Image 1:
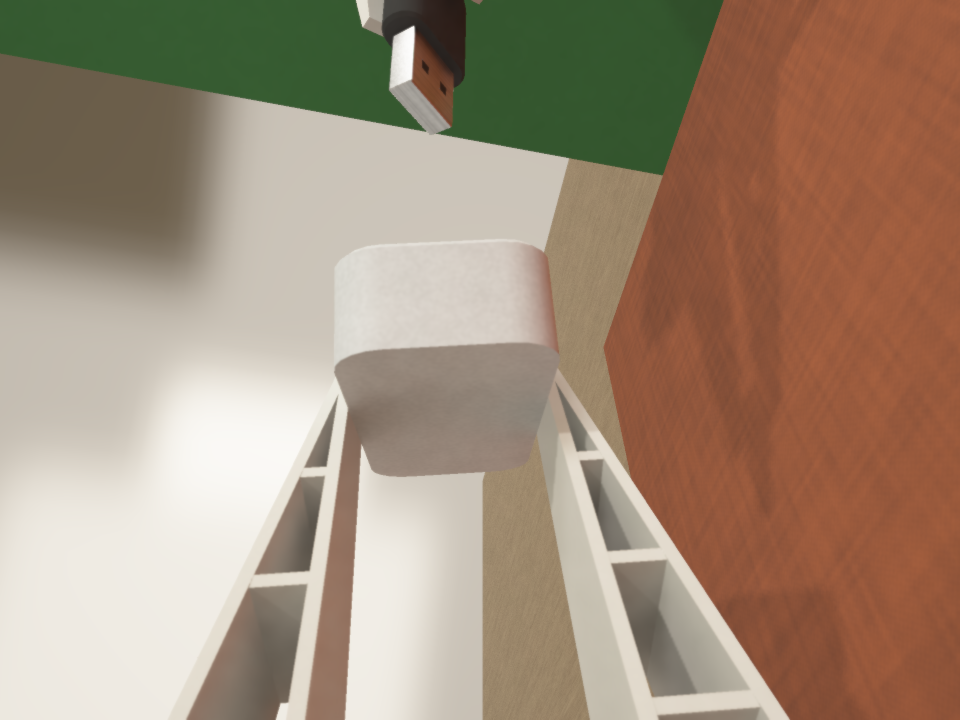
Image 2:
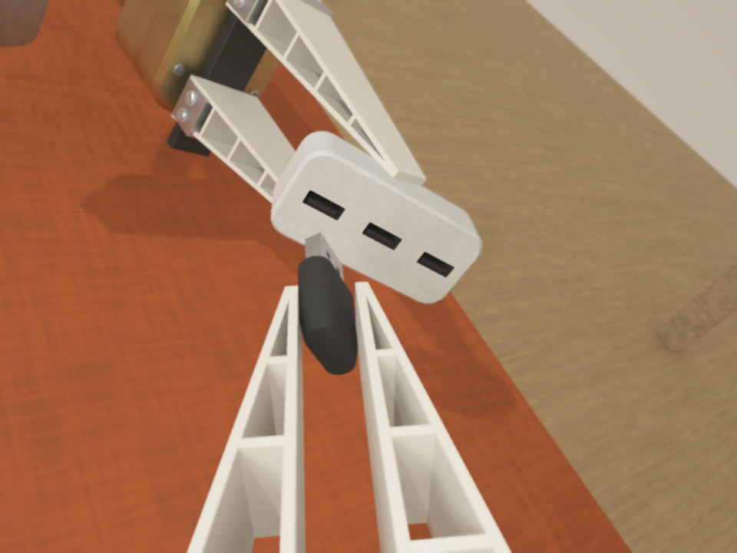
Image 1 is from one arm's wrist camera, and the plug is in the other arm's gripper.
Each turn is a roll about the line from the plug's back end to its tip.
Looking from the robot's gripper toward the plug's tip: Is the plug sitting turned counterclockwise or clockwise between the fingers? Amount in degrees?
Counterclockwise, 25°
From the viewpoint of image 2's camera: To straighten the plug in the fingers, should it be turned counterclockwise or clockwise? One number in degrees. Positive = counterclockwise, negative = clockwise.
-25
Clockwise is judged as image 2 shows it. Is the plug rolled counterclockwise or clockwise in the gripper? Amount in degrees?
Counterclockwise, 25°
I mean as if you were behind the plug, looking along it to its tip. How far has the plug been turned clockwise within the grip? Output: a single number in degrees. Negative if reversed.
-25
